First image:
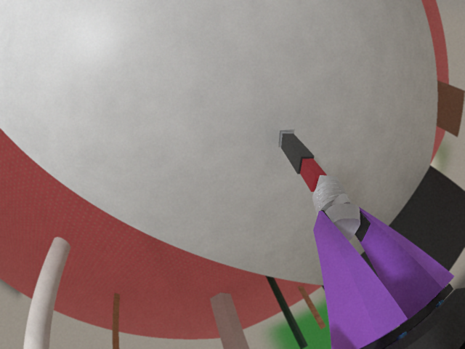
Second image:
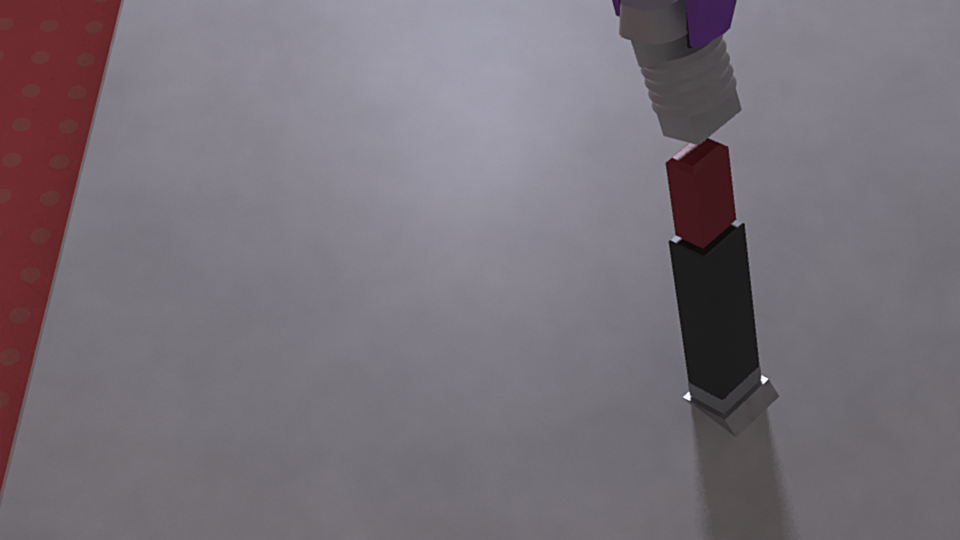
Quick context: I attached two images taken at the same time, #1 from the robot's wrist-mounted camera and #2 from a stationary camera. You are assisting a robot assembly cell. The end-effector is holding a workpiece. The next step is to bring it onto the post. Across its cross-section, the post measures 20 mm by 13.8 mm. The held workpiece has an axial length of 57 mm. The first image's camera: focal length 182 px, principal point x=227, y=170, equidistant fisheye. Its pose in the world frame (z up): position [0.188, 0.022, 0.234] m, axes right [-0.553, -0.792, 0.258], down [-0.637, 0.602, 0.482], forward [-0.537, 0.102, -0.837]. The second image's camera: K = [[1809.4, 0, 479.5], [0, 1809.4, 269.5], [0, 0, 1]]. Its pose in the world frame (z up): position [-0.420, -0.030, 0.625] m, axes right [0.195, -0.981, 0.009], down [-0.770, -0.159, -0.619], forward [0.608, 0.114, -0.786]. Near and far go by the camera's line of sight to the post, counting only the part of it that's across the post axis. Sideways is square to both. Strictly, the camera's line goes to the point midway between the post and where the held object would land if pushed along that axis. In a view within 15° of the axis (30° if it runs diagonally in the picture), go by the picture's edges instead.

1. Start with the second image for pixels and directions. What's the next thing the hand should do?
Tilt the workpiece's rear end 8° right and 7° closer to the camera, pivoting on its leading end. Move the workpiece 0.3 cm left and 0.3 cm closer to the camera. Then push it straight on.
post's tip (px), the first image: x=319, y=184
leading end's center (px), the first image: x=325, y=186
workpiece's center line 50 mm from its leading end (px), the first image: x=339, y=225
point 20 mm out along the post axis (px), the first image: x=328, y=197
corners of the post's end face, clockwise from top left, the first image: x=317, y=178, x=325, y=177, x=322, y=190, x=313, y=191
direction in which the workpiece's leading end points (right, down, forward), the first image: [0.18, -0.51, 0.84]
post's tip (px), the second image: x=696, y=150
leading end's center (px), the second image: x=702, y=122
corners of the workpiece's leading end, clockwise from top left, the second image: x=661, y=136, x=706, y=100, x=743, y=109, x=698, y=145
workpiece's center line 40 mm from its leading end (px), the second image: x=675, y=29
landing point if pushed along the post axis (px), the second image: x=705, y=144
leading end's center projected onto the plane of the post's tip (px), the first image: x=321, y=180
